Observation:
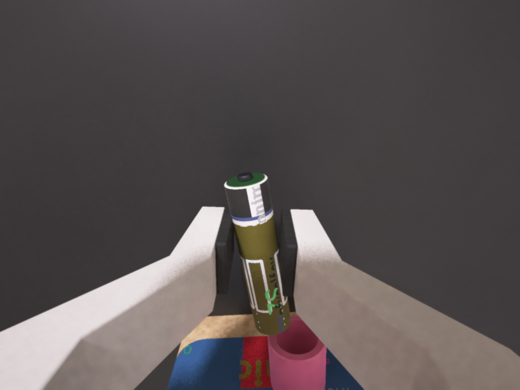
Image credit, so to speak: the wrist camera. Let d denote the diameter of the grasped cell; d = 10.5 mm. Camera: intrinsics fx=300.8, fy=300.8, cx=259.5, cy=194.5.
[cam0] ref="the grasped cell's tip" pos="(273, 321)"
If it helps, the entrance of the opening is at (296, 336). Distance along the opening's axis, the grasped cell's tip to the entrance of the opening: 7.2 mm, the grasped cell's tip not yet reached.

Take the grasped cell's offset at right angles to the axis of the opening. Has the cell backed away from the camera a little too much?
No
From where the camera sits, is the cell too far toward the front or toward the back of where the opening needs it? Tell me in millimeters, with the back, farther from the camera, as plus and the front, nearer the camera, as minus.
-1.6 mm
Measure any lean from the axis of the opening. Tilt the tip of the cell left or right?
Left
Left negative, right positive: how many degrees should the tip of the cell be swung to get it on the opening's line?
-6°
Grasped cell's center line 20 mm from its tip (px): (261, 263)
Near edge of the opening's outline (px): (298, 354)
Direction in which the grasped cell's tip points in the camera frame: [0.16, 0.92, 0.35]
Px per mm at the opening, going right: 3.3
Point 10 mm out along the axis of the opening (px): (296, 309)
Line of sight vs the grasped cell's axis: 47°
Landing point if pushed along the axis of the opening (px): (274, 340)
